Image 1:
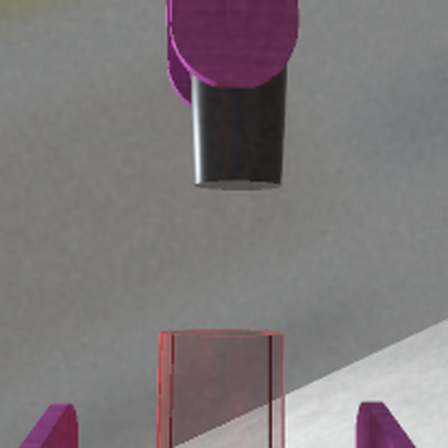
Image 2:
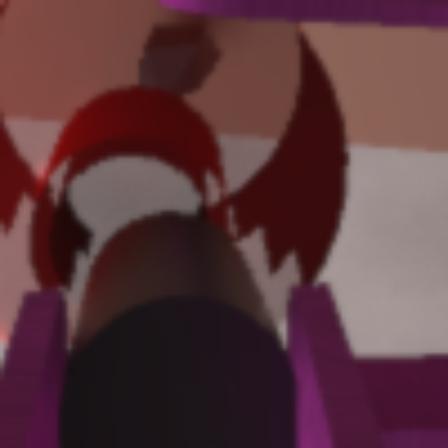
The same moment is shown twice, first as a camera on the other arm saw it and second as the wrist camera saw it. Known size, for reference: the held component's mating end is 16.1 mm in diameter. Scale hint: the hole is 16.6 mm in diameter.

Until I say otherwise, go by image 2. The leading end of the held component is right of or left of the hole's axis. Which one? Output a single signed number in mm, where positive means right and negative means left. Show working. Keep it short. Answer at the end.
Tip at [169, 297], hole at [130, 238]
Gap along the axis ≈ 24.3 mm
Pushed straight in, it lands at [170, 218]
Its miss has a component of 38.8 px right
Scale that way ≈ 9.75 px/mm
Offset = 38.8 / 9.75 = 4.0 mm
=> 4.0

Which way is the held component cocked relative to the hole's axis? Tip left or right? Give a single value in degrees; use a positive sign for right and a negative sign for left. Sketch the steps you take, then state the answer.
Tip at [169, 297]
20 mm back along its center line: [178, 390]
If it were straight, that would be at [168, 390]
The difference has a component of 9.8 px right
At about 13.69 px/mm, that's 9.8 / 13.69 = 0.7 mm
Its tail end leans asin(0.7 / 20) = 2° that way, so its tip points left
=> -2

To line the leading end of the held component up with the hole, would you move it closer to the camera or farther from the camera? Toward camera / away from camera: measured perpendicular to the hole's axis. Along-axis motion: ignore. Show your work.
Image 2: tip at [169, 297], hole at [130, 238]
Image 1: tip at [237, 185], hole at [222, 332]
Let g be the gap along the axis, d the offset away from image 2's camera, and s the offset to the right in image 2
s ≈ 4.0 mm
In image 2 it looks 4.5 mm out along the axis: 0.28 g + 0.96 d - 0.04 s = 4.5
In image 1 it looks 24.0 mm out along the axis: 1.0 g - 0.06 s = 24.0
Solving: g = 24.2 mm, d = -2.2 mm
=> Farther
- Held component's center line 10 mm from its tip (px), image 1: [238, 127]
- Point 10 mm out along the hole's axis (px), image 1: [222, 272]
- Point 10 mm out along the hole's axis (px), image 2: [127, 269]
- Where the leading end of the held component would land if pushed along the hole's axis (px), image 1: [236, 333]

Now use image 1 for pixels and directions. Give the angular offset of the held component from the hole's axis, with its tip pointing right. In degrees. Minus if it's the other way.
0
